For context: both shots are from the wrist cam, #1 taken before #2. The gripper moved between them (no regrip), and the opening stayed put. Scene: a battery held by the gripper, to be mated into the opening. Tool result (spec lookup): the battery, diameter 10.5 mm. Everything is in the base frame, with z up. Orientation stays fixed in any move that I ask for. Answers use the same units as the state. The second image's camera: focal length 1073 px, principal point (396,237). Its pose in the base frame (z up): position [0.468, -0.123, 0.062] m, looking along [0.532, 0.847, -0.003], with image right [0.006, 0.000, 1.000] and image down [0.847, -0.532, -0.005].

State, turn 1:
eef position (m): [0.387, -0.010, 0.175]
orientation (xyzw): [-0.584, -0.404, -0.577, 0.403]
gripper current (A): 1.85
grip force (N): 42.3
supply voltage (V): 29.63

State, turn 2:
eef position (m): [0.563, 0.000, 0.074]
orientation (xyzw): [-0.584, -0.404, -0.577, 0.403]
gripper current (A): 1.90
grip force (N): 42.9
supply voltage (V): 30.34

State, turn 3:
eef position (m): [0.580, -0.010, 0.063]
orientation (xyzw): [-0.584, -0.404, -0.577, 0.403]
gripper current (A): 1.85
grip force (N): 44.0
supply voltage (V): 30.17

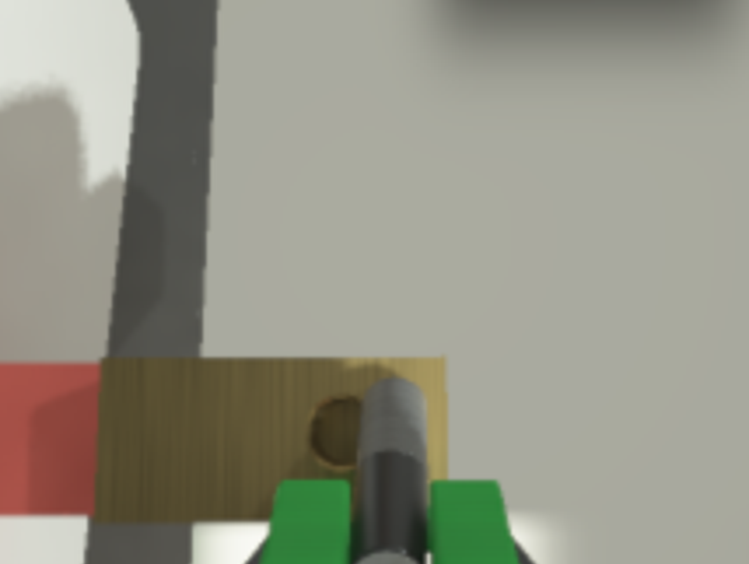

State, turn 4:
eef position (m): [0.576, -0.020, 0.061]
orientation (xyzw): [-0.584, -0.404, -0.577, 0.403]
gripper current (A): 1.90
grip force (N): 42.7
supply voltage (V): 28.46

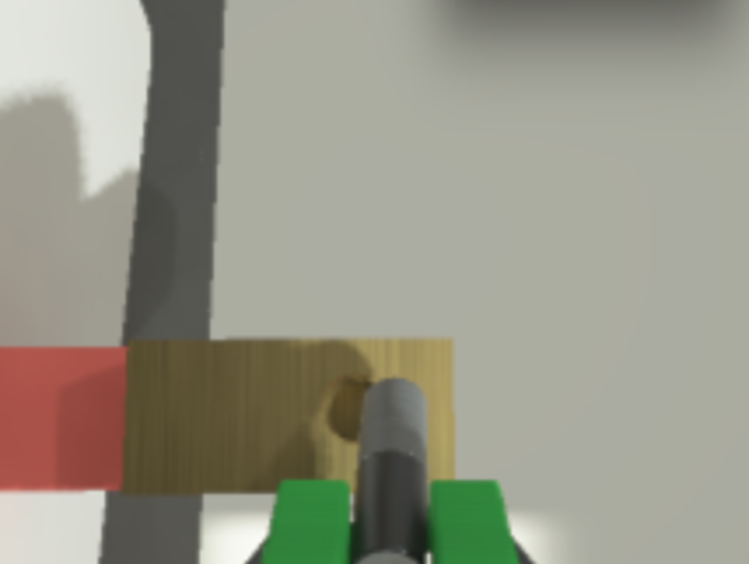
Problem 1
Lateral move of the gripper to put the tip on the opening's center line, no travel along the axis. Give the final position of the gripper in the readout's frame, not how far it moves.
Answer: [0.576, -0.020, 0.054]
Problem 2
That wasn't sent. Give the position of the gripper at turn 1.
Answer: [0.387, -0.010, 0.175]
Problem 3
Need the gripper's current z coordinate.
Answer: 0.061 m
